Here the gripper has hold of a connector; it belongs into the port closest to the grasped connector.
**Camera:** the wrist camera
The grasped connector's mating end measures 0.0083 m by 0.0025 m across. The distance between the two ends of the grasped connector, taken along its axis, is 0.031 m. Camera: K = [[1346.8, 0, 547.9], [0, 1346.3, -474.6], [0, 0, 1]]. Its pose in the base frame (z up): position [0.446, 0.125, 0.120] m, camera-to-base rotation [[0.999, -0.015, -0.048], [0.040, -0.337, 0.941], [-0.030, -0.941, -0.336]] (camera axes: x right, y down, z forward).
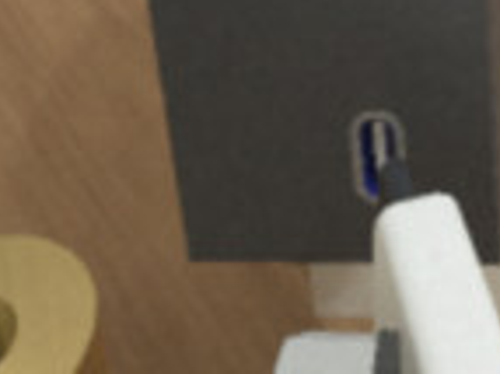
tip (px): (391, 194)
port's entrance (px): (379, 158)
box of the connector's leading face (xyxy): [376, 155, 406, 233]
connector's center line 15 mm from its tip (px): (441, 350)
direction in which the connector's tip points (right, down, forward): [-0.35, -0.32, 0.88]
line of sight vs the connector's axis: 47.4 degrees
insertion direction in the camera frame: [0.04, -0.34, 0.94]
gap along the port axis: 0.49 cm
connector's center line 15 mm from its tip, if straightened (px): (360, 360)
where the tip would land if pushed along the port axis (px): (400, 149)

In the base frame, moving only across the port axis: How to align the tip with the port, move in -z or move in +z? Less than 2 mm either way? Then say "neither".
neither

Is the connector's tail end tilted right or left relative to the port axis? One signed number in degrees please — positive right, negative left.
+22.2

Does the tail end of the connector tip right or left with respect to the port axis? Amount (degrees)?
right, 22.2 degrees

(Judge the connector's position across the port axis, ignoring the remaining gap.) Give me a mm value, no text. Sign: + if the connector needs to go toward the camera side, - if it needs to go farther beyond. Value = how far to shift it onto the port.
-1.4

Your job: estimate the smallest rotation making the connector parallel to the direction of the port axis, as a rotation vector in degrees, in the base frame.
[-1, 0, -23]

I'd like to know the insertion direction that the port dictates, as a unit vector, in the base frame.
[0.00, 1.00, 0.00]
